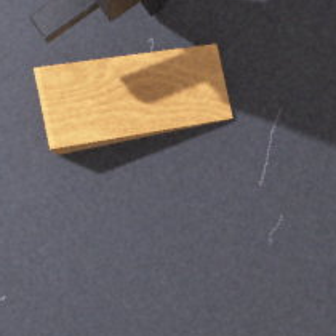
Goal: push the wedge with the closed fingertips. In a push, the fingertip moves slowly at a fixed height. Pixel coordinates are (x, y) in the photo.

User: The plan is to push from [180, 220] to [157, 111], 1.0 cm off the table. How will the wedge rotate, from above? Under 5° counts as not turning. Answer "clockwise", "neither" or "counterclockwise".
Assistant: counterclockwise
